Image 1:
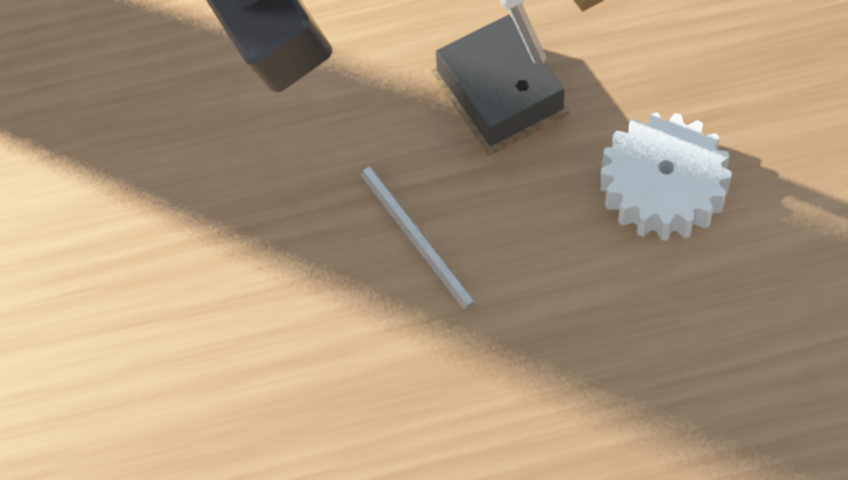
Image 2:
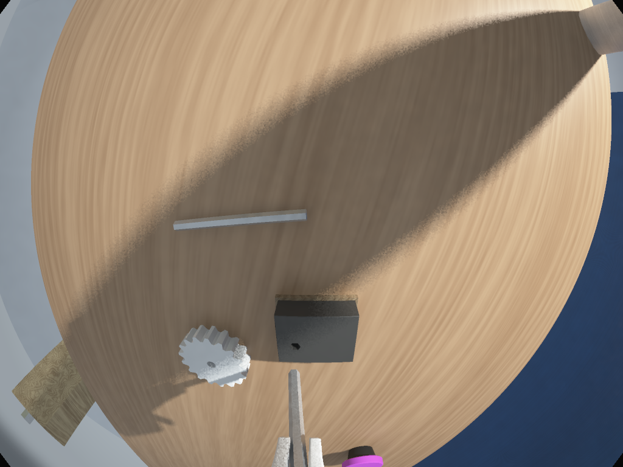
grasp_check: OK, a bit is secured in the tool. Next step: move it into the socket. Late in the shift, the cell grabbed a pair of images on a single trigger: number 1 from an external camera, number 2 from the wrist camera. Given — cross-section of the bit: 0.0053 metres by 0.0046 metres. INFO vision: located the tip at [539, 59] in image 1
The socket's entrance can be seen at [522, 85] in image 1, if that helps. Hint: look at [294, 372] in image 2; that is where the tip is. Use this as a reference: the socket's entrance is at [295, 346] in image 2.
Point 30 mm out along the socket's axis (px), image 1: [523, 37]
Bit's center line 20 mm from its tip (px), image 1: [525, 29]
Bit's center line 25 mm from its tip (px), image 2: [295, 408]
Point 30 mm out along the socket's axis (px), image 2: [290, 395]
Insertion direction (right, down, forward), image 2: [0.01, -0.29, 0.96]
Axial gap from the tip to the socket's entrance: 12 mm
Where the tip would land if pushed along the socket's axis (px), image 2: [295, 356]
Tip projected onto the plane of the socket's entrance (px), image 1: [539, 77]
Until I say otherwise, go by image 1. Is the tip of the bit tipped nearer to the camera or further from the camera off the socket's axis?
Further
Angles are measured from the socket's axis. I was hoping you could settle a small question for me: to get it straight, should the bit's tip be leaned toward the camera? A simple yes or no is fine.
Yes
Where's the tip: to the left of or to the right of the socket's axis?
Right
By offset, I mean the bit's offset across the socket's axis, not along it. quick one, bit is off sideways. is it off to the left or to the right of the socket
to the right
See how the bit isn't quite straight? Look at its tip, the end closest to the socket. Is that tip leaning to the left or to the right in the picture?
Right
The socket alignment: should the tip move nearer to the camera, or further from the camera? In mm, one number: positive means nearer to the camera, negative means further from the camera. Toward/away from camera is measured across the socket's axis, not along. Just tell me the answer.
4
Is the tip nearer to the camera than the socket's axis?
No
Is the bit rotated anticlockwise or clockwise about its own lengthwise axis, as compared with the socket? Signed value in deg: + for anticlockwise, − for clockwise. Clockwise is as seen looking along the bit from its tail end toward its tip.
1
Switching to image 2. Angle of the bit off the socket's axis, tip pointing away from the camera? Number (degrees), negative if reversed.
14
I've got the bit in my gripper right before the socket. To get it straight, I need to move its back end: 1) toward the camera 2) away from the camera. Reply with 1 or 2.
2
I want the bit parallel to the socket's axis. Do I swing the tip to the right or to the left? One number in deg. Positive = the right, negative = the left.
4
